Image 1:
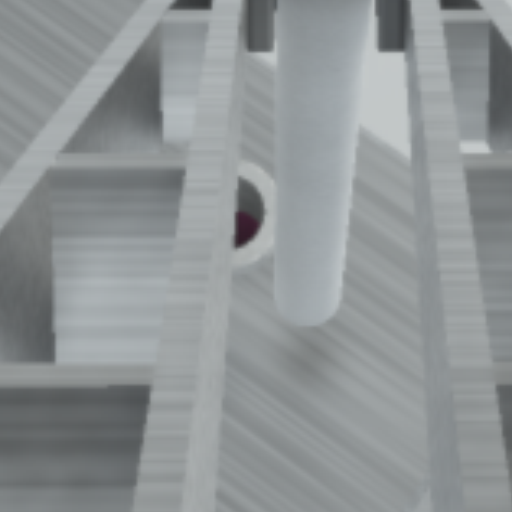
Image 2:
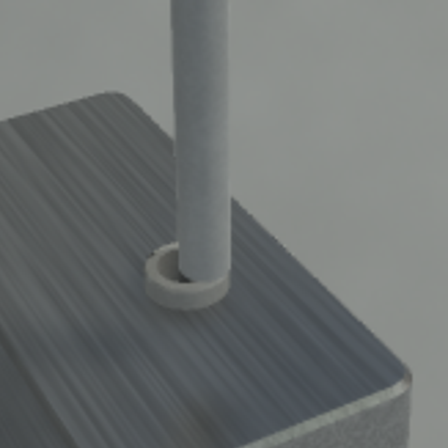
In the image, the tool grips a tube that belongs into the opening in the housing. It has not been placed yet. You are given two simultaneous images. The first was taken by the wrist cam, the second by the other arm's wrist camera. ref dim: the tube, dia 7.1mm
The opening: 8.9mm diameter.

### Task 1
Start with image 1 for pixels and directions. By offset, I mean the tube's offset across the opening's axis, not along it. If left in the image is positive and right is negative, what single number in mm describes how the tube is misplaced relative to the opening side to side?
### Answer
-8 mm
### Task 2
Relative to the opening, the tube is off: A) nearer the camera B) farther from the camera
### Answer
A
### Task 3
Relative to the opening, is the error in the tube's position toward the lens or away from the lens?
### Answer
Toward the lens
